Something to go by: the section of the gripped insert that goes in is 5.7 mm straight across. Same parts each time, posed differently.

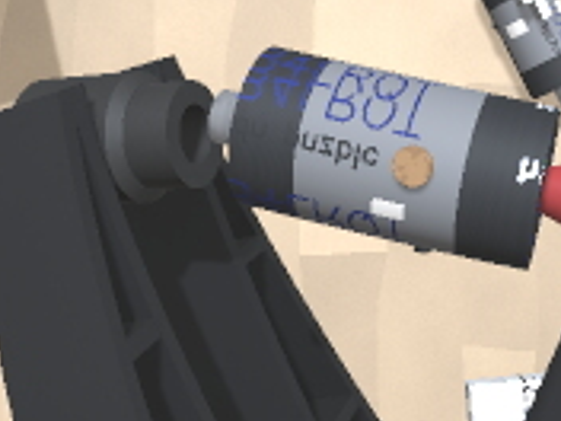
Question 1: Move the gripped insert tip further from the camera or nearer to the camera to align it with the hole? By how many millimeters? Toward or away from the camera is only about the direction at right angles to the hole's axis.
Further, 1 mm

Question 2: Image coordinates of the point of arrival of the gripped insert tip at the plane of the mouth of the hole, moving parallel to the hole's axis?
(189, 117)

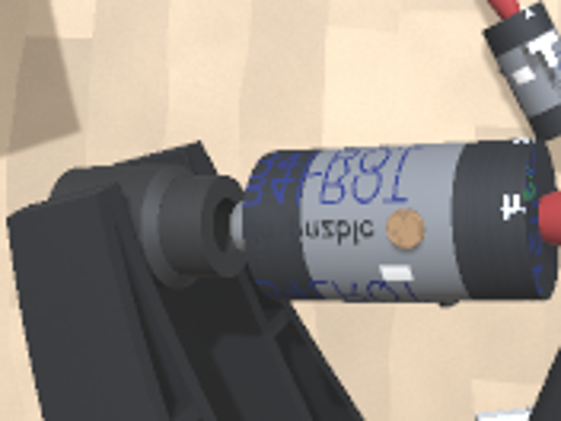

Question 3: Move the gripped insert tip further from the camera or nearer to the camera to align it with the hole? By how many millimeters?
0 mm

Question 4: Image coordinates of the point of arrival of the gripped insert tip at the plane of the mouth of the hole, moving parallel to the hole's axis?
(227, 226)

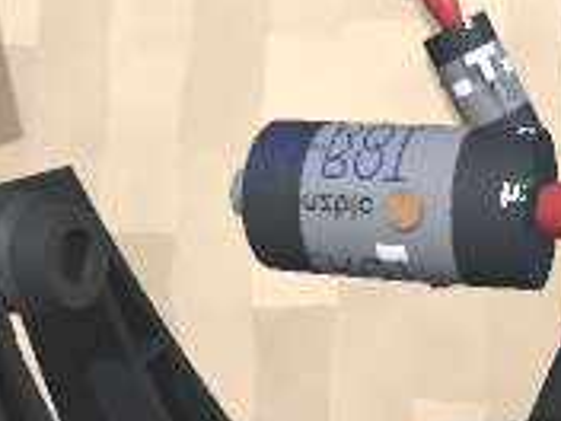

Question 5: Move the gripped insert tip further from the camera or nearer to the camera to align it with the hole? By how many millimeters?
Nearer, 9 mm

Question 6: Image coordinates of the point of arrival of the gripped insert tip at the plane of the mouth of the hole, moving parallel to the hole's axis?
(126, 192)

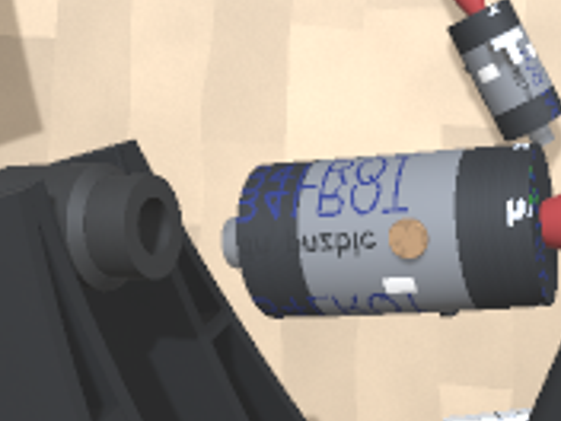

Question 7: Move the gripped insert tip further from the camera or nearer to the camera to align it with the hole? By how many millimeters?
Nearer, 3 mm

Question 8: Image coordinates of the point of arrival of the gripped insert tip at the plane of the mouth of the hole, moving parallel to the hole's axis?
(170, 242)

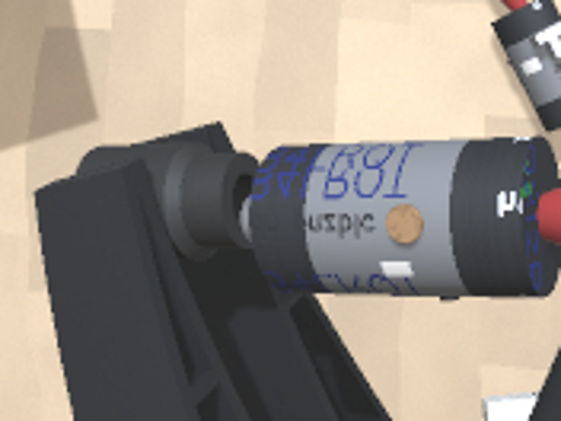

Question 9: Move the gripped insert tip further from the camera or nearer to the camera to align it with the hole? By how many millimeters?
Further, 3 mm

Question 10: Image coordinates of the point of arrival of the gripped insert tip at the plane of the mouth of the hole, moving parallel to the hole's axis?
(234, 218)

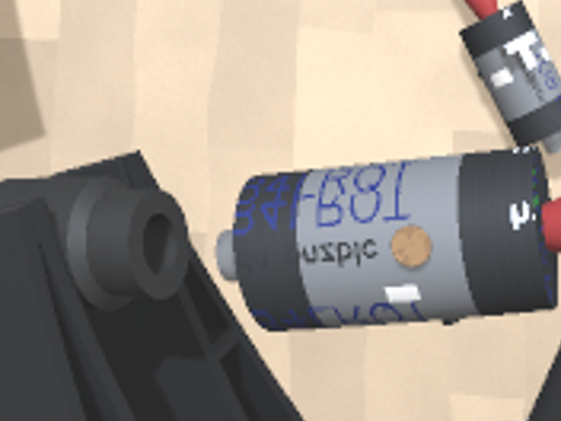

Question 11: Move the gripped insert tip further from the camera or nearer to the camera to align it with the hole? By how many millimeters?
Nearer, 5 mm

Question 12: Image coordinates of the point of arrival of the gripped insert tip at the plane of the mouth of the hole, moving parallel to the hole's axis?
(185, 255)
